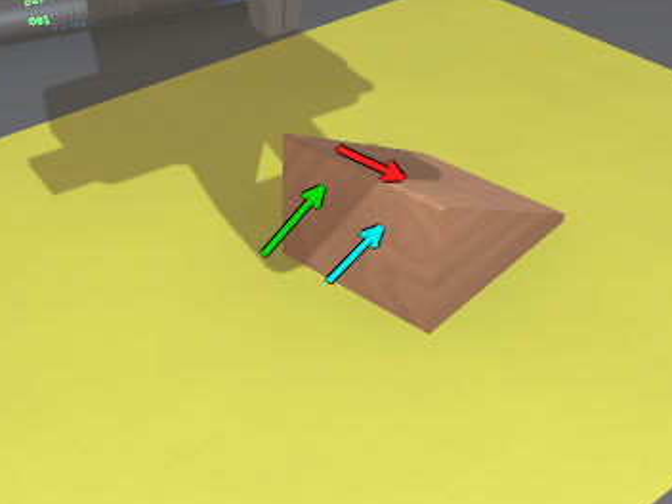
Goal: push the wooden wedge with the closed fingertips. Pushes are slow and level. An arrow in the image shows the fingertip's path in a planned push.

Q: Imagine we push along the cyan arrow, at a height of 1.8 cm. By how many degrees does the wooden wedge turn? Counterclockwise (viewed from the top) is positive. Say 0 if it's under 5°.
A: 0
